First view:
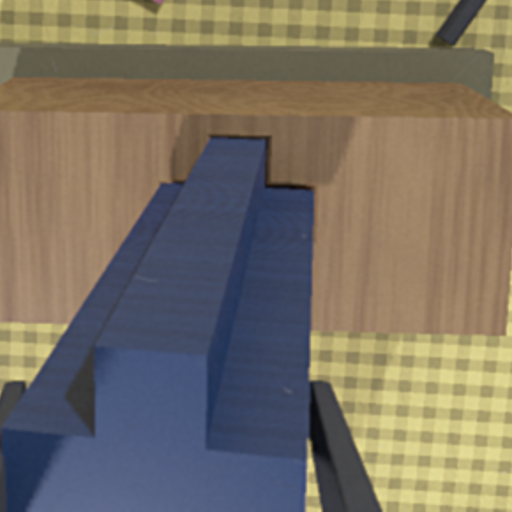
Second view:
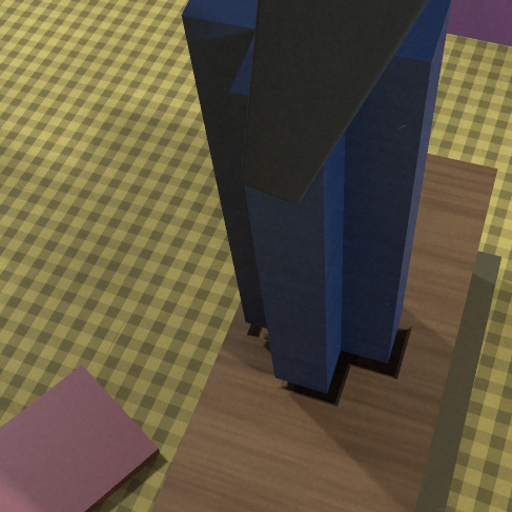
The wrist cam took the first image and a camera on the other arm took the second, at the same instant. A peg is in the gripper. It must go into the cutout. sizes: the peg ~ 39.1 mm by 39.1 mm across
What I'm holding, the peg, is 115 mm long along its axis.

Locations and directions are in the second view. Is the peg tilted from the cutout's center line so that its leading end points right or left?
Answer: Right
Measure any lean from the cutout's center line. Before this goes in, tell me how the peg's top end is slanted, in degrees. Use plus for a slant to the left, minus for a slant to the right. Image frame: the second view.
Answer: +2°
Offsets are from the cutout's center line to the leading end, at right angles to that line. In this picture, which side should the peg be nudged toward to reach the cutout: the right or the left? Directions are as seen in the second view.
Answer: It should be nudged toward the right.
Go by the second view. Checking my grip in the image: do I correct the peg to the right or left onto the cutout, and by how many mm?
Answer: Right, 1.9 mm
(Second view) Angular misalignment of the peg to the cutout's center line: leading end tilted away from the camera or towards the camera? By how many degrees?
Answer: Away, 7 degrees
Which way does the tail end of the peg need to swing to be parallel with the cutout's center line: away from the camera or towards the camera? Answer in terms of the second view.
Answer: Away
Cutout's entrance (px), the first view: [237, 212]
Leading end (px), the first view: [236, 213]
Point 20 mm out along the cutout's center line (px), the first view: [240, 238]
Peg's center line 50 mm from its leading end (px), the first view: [212, 290]
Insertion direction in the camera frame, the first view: [0.05, -0.17, 0.98]
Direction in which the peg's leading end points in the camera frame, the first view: [0.17, -0.17, 0.97]
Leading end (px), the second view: [322, 319]
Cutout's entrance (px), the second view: [328, 331]
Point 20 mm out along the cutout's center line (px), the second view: [331, 290]
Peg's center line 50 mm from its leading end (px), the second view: [320, 223]
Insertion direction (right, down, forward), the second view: [0.07, 0.61, 0.79]
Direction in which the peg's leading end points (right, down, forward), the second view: [0.12, 0.51, 0.85]
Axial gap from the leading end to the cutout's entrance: 6.1 mm
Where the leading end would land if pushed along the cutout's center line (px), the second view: [322, 330]
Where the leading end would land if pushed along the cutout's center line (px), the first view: [235, 205]
